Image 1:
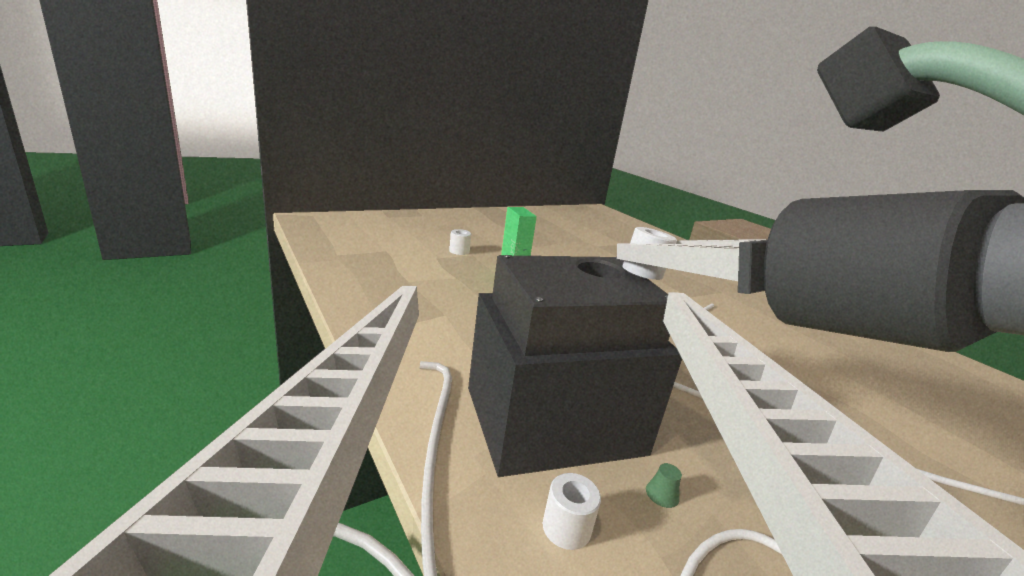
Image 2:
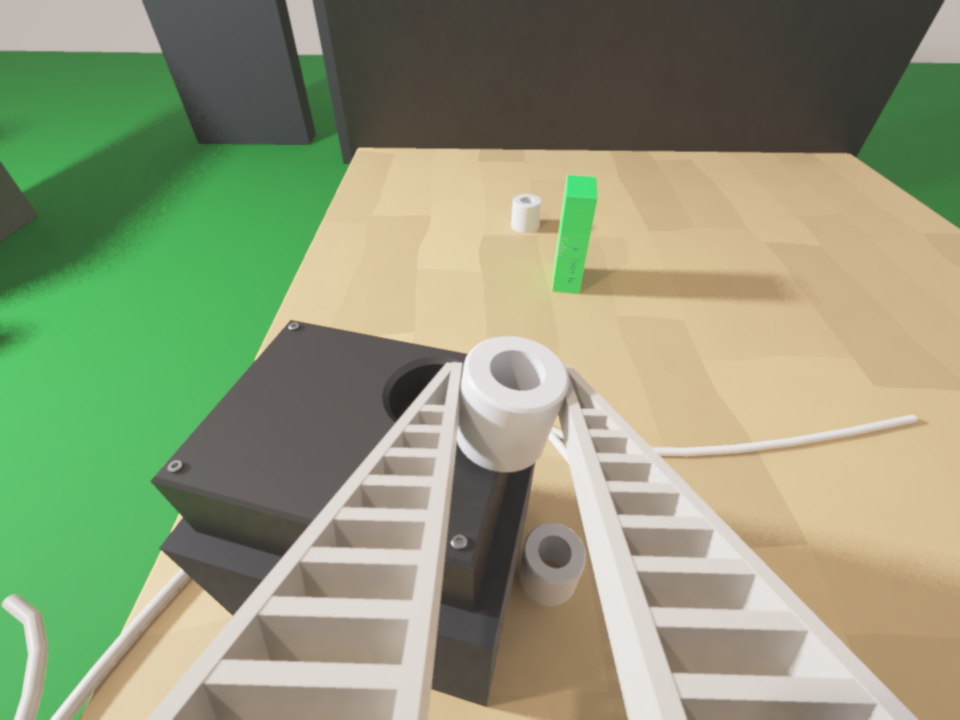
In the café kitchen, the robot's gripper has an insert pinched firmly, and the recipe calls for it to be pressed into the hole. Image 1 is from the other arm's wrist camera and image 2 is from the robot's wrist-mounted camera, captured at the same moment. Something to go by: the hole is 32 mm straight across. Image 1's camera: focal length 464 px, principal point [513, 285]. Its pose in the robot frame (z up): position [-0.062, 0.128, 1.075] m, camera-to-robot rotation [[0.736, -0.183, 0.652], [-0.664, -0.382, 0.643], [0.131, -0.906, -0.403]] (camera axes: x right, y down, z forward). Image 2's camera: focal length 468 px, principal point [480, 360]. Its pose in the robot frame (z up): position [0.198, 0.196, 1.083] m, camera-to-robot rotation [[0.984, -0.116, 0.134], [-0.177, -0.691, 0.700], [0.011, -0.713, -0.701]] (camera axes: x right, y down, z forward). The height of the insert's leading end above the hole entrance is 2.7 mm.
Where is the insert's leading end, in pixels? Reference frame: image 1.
[642, 271]
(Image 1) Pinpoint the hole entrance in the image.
[600, 267]
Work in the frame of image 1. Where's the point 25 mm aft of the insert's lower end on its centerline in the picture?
[654, 238]
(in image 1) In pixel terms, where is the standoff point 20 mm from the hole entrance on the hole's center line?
[606, 241]
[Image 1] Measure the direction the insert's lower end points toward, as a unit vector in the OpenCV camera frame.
[-0.23, 0.91, 0.34]
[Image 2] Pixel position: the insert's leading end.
[500, 432]
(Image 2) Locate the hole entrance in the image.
[433, 392]
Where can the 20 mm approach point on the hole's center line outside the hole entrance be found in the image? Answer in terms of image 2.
[430, 350]
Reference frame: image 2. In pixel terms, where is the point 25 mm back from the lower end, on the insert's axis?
[515, 378]
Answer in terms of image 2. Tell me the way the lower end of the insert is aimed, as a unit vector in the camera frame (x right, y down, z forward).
[-0.13, 0.71, 0.70]
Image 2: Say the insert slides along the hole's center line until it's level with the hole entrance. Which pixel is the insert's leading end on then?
[500, 437]
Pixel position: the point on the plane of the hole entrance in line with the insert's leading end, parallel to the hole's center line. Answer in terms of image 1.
[641, 275]
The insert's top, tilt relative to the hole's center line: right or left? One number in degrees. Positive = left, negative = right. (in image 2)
-7
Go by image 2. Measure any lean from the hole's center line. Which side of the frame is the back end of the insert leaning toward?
Right
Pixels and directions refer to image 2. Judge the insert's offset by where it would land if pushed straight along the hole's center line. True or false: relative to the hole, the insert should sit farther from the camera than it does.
True
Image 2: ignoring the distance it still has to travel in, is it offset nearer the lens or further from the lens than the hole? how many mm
nearer the lens, 20 mm
